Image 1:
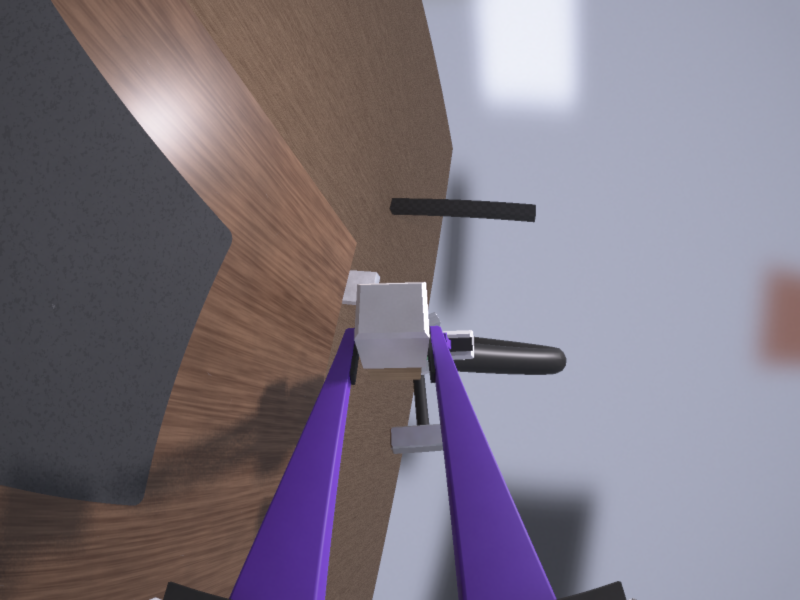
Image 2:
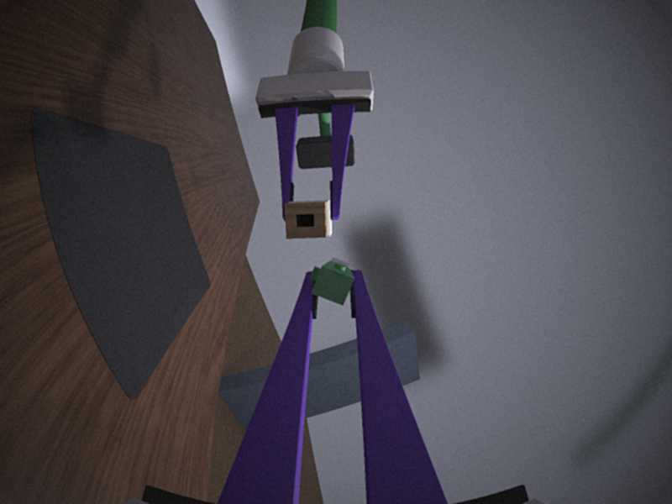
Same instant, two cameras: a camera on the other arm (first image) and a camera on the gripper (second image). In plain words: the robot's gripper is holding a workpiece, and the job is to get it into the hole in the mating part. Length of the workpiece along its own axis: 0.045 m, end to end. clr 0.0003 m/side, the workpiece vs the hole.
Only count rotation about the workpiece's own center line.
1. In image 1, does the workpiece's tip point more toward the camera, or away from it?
Toward

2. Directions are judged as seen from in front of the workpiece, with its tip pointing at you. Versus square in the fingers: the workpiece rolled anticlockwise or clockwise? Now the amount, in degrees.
23 degrees anticlockwise
